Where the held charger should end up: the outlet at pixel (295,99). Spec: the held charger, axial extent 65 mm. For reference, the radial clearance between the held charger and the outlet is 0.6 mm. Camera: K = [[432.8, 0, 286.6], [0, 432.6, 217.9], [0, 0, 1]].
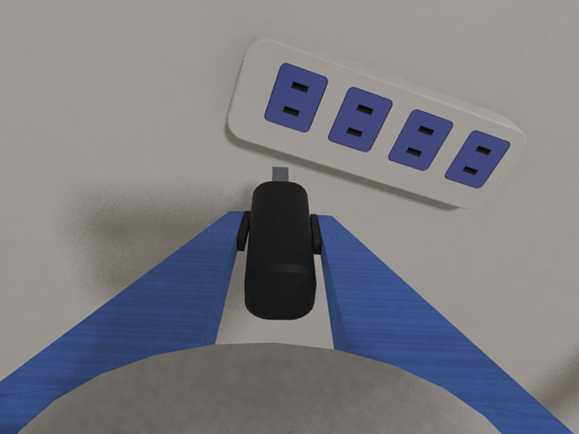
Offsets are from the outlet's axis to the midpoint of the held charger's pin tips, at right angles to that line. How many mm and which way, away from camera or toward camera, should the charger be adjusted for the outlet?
16 mm toward the camera.
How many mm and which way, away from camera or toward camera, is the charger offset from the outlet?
16 mm away from the camera.
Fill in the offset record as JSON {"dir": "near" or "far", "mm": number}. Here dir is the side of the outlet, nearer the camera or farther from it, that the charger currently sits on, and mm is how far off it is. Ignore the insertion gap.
{"dir": "far", "mm": 16}
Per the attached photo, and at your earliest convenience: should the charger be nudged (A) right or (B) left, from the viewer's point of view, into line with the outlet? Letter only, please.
A
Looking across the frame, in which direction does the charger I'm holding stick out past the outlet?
To the left.
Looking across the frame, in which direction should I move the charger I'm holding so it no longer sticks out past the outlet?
To the right.
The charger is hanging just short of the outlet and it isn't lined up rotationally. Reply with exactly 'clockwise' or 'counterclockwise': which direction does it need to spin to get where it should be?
clockwise
